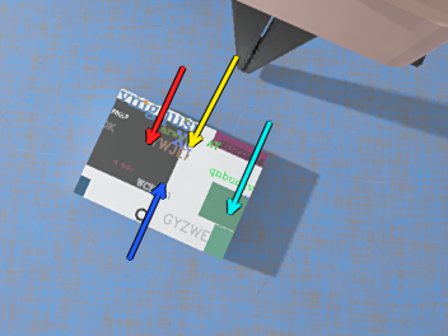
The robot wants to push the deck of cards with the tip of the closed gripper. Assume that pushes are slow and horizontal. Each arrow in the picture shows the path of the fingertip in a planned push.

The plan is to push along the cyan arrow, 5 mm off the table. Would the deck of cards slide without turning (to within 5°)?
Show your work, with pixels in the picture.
The push goes from [269, 123] to [230, 212].
In the picture, it goes mostly down.
The center of mass is at [170, 174].
The push's line passes right of the center of mass.
Pushing down, right of the center of mass, turns it clockwise.
Answer: No.
